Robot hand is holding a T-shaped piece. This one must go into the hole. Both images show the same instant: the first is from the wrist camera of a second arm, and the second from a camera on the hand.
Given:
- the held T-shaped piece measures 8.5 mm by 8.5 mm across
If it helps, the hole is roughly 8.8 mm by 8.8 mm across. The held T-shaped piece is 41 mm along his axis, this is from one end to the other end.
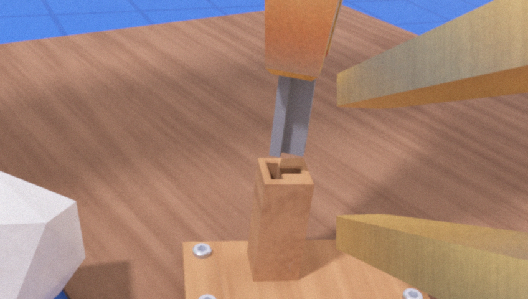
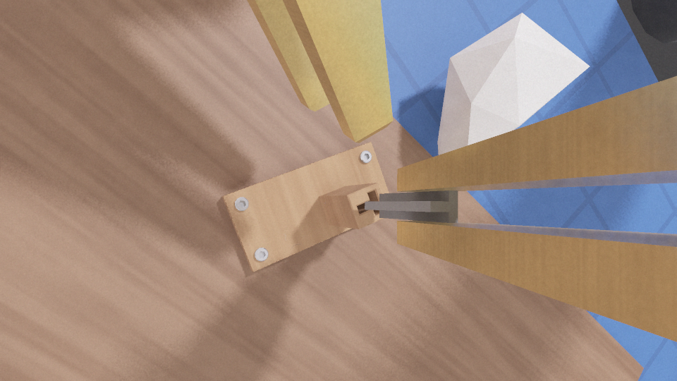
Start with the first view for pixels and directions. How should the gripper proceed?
Twist the T-shaped piece 21.7° counterclockwise, as seen from its tail end. Then push it straight in.
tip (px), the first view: (288, 151)
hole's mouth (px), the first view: (285, 169)
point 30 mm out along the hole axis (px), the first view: (299, 64)
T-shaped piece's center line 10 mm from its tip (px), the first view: (292, 117)
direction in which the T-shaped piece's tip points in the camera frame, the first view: [-0.10, 0.87, 0.48]
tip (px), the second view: (375, 205)
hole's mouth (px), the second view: (369, 205)
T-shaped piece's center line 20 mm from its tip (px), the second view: (404, 206)
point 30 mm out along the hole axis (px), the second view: (411, 206)
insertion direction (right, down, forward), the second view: [-0.36, 0.02, 0.93]
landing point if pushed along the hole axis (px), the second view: (368, 205)
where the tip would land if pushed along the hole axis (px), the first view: (285, 169)

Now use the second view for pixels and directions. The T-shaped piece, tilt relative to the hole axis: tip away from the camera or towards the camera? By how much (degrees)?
0.1° away
